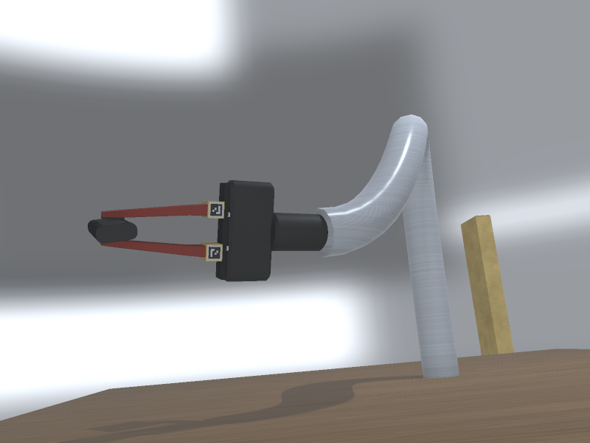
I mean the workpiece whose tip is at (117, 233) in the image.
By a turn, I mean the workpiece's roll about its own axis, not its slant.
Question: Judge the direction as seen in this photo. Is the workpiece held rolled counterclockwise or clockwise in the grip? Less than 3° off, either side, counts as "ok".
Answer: Counterclockwise
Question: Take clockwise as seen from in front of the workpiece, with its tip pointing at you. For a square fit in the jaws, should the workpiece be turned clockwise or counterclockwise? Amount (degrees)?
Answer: 9.3° clockwise
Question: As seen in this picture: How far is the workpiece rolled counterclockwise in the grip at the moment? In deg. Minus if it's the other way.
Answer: +9.3
